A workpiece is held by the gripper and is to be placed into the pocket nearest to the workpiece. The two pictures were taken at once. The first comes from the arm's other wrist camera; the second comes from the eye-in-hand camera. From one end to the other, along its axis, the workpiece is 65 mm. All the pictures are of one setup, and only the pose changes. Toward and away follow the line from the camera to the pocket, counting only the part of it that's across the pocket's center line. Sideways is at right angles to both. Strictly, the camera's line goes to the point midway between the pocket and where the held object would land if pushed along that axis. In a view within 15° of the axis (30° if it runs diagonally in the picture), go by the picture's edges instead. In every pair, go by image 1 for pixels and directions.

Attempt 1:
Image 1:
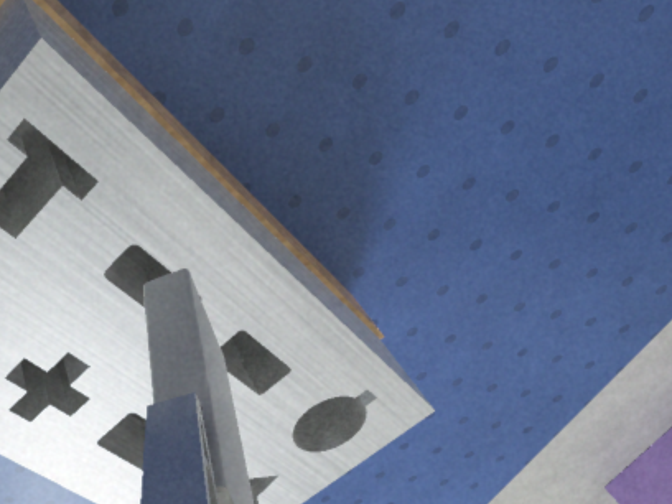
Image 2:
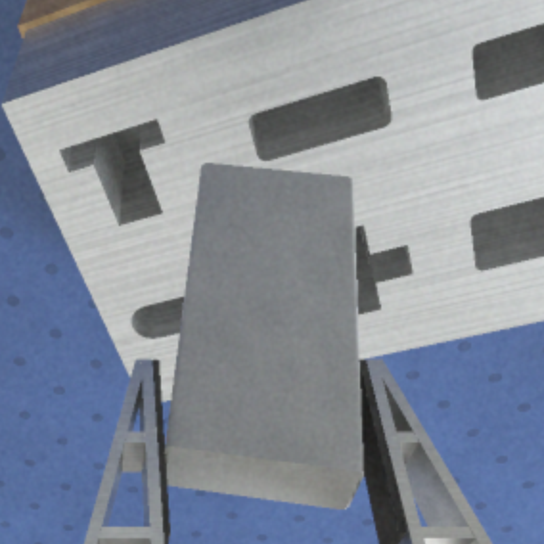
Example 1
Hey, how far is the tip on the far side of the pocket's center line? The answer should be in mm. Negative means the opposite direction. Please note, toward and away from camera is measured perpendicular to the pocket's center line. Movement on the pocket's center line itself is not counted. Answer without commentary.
-13.5
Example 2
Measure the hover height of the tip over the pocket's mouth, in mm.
35.5

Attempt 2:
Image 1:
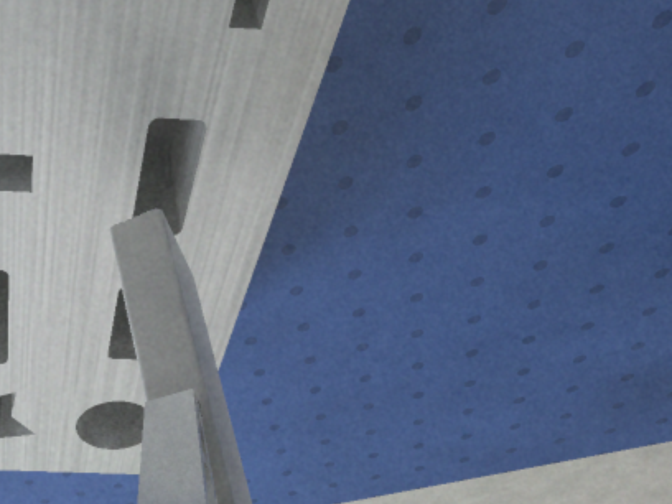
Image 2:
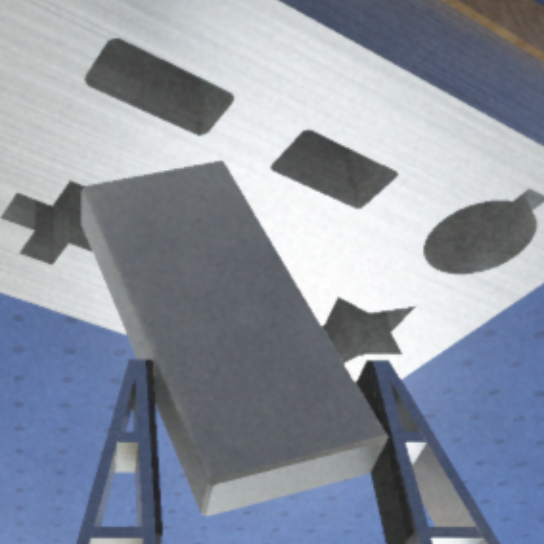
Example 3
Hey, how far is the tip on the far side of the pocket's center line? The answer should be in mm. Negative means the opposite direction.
-1.7
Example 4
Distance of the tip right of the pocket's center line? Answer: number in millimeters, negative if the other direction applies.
-4.7
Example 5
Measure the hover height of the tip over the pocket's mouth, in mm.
25.3
